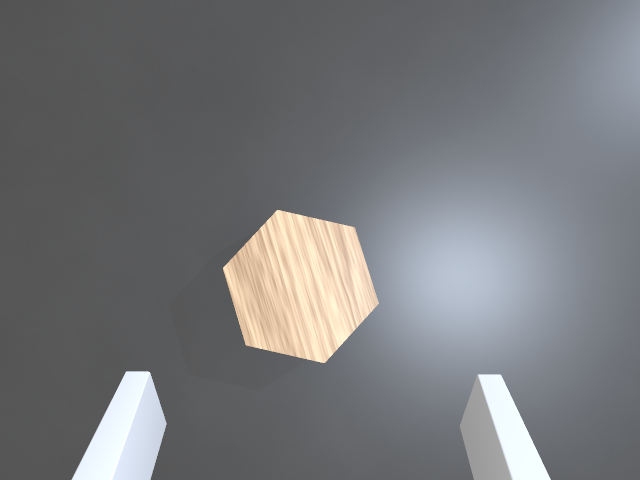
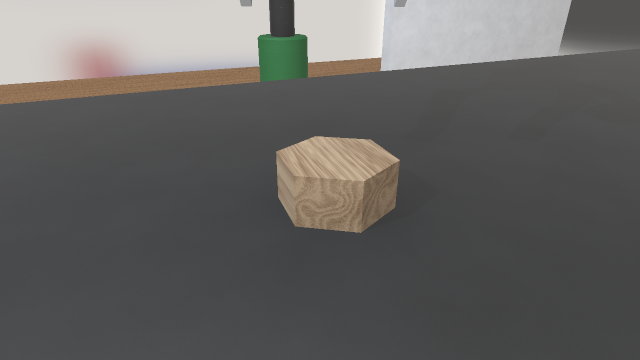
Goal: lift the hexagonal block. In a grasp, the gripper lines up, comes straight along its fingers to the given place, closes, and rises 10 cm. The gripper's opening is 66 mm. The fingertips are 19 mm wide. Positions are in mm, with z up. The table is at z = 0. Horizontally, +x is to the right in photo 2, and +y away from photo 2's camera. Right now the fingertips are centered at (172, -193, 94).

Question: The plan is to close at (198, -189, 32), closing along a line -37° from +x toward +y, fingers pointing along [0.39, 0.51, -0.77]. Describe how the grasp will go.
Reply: The fingers miss it, and close on air.
